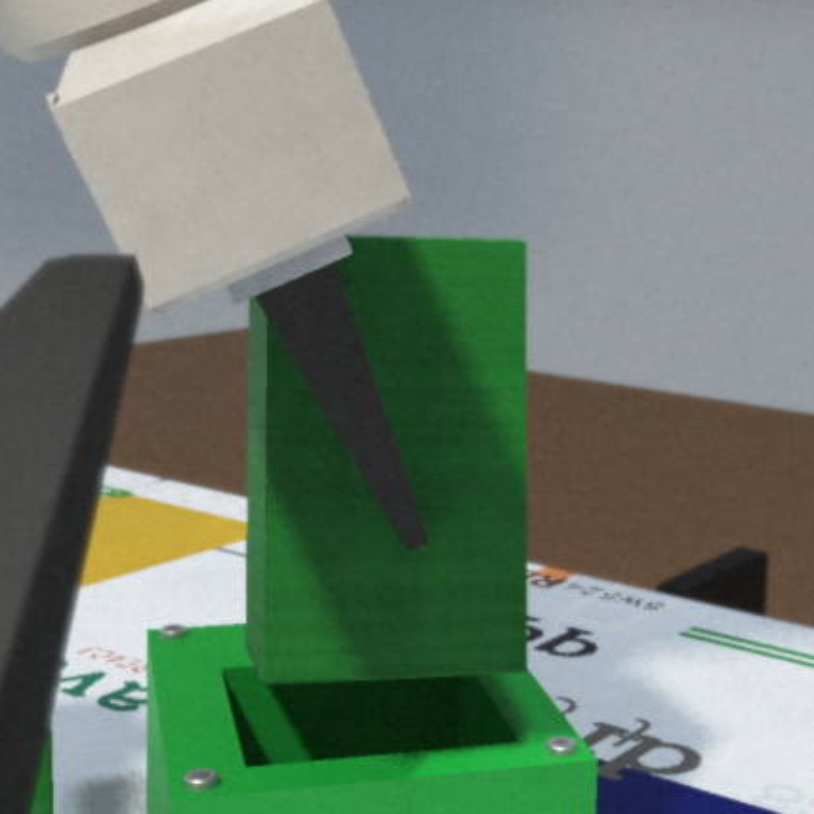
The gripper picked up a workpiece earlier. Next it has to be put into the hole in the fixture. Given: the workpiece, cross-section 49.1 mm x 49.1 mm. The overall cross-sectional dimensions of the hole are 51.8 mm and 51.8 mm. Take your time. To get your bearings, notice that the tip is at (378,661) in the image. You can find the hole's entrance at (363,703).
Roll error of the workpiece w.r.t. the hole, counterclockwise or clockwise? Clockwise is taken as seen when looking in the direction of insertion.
clockwise
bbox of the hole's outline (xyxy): [220, 650, 521, 767]
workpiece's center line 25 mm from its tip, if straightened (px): (381,540)
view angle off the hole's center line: 69°
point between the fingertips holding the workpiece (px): (392,486)
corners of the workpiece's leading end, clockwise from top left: (248,651), (472,641), (523,672), (266,685)
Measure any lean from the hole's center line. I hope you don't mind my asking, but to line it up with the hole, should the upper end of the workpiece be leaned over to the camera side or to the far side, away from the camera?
Camera side
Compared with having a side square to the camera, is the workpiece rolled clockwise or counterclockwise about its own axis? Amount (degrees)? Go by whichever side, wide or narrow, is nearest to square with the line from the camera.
8° counterclockwise
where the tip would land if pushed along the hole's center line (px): (377,706)
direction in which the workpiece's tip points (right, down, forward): [0.01, 1.00, -0.08]
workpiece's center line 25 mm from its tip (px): (379,535)
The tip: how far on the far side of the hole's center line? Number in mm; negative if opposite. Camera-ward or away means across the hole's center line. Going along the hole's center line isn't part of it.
-1.8
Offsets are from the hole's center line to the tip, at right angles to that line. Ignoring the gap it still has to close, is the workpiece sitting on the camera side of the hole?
Yes
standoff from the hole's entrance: 9.4 mm
